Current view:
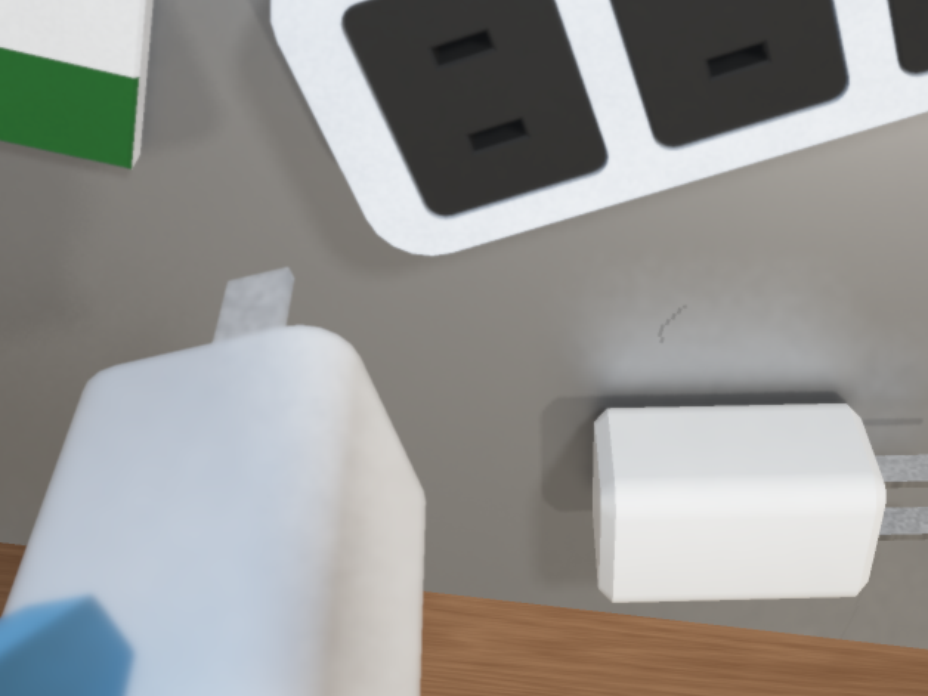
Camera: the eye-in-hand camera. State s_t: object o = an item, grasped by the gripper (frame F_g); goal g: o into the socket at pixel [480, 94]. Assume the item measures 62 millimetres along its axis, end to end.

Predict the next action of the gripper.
Tilt the item's tail end 2.7 degrees left and 3.0 degrees to the near side, pivoting on its tip. Roll it 4.6 degrees counterclockwise, as seen from its tail end. Shift the item 17.3 mm right and 11.2 mm to the near side. Then guide it straight in.
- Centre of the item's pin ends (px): [285, 324]
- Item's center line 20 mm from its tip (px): [260, 468]
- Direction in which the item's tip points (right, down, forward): [-0.06, -0.63, 0.77]
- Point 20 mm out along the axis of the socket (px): [475, 172]
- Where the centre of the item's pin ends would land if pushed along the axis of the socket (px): [332, 146]
